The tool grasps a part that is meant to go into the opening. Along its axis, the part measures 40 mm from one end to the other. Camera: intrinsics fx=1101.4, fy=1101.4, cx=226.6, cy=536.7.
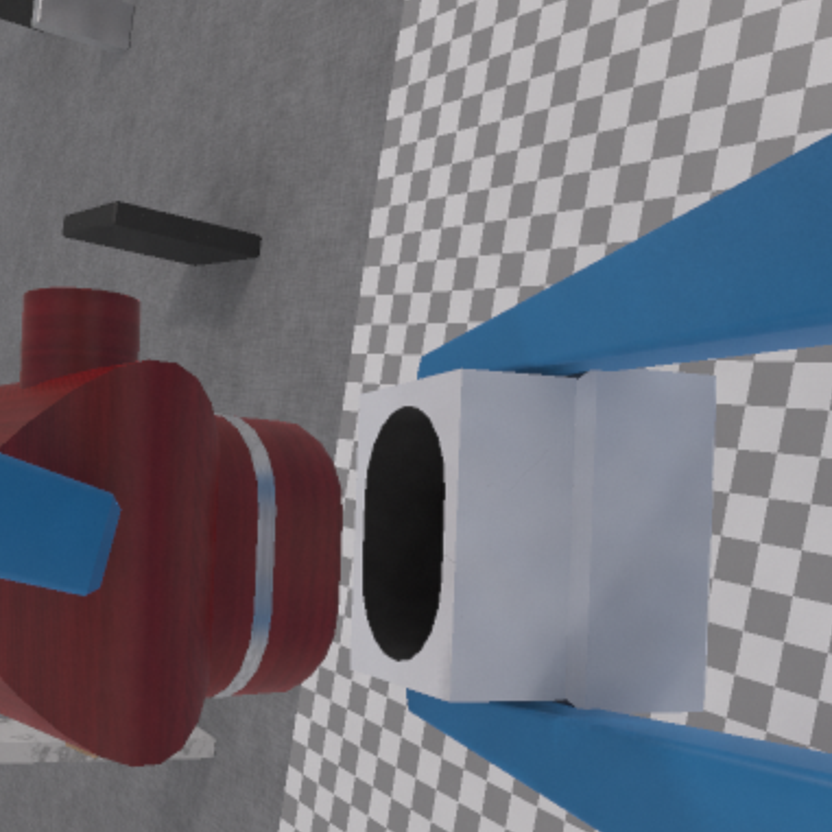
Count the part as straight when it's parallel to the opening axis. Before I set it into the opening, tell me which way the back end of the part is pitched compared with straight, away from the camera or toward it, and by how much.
Toward the camera by 18°
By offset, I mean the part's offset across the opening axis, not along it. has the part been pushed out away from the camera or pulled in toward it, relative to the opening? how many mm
pulled in toward the camera, 11 mm
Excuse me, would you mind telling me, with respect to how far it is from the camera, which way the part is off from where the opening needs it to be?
Too near the camera
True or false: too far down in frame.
True
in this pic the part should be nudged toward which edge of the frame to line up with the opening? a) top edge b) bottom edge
a
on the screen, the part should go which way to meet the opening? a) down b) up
b
